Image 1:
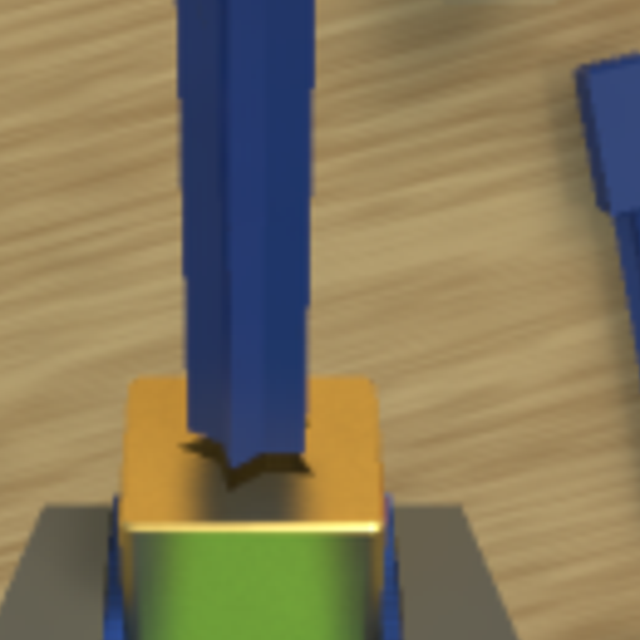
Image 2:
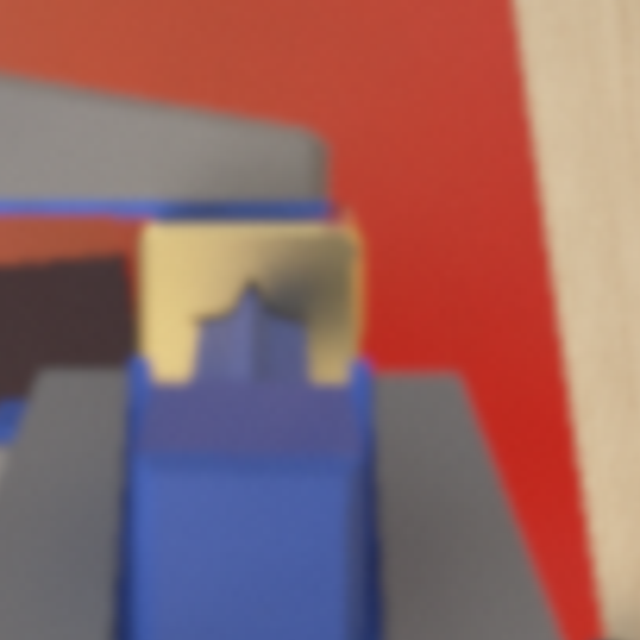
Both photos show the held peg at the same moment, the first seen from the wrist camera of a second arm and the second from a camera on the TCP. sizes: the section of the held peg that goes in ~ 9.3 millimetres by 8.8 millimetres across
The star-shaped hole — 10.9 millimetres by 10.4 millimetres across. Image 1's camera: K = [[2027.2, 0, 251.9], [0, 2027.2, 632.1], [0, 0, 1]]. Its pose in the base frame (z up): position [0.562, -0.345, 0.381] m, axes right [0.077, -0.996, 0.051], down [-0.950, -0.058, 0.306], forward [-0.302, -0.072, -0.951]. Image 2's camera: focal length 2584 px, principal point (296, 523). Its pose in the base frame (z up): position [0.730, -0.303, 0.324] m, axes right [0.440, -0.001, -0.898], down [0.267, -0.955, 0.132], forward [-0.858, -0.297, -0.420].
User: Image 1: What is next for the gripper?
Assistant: It's lined up and straight, so slide it straight in.
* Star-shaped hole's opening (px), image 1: (252, 447)
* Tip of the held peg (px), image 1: (252, 430)
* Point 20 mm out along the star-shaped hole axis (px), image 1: (252, 215)
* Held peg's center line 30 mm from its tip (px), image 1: (252, 61)
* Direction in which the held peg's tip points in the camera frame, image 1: [0.00, 0.73, 0.68]
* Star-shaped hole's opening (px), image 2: (250, 339)
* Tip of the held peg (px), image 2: (250, 341)
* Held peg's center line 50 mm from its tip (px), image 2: (250, 444)
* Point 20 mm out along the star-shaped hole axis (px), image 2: (250, 373)
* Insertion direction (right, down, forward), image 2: [-0.02, -0.21, 0.98]
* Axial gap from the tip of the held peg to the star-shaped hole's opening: 1.5 mm
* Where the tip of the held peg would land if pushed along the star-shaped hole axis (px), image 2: (250, 339)
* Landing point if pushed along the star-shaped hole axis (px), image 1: (252, 447)
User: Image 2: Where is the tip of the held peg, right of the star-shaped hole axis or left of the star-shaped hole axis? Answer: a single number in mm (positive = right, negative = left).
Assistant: 0.0
